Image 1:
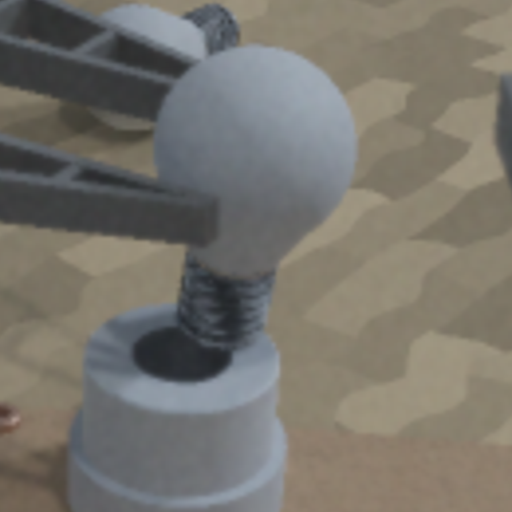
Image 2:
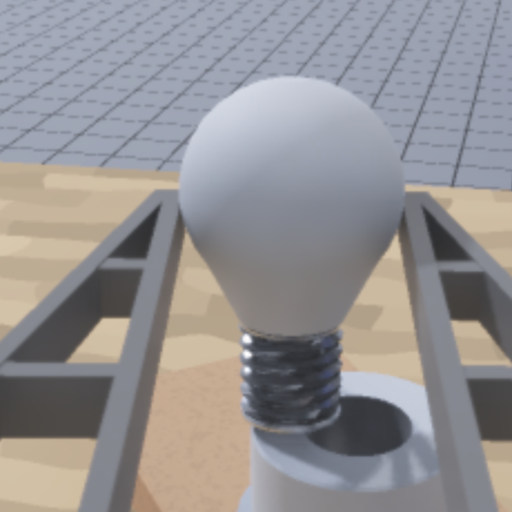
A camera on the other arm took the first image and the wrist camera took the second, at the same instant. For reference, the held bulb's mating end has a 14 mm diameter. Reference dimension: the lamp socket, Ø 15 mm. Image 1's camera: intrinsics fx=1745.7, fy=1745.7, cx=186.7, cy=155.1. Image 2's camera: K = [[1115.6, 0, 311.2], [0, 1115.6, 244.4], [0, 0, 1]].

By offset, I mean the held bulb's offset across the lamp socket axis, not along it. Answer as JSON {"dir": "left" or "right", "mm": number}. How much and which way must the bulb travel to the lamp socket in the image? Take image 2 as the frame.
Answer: {"dir": "right", "mm": 9}
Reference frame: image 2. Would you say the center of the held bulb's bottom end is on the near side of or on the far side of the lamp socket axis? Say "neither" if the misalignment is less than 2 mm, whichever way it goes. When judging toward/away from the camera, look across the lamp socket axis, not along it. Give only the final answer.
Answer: neither
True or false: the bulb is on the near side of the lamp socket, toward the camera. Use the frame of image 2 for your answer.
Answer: False
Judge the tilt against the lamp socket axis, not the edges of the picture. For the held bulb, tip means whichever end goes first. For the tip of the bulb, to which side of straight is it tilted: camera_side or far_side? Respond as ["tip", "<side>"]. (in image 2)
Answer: ["tip", "camera_side"]
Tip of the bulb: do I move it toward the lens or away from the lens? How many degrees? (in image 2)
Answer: Away from the lens, 7°
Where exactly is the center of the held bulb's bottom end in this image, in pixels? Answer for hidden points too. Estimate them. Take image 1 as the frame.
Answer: [219, 323]
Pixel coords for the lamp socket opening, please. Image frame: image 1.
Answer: [181, 354]
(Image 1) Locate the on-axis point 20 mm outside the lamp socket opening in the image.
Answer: [187, 236]
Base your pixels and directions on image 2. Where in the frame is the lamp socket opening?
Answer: [357, 424]
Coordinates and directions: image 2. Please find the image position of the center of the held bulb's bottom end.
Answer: [290, 413]
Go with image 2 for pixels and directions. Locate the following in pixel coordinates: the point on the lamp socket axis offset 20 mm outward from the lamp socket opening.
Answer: [362, 291]
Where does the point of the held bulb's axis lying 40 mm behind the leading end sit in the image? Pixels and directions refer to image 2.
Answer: [292, 121]
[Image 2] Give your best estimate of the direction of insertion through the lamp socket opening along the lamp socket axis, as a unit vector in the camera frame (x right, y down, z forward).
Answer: [-0.01, 0.91, 0.41]
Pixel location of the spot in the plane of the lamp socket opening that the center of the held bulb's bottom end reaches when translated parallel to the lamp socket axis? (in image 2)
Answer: [290, 419]
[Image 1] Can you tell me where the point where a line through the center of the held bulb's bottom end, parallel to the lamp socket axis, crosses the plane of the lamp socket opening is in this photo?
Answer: [218, 329]
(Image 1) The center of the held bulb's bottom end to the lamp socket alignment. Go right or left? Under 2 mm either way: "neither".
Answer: Left
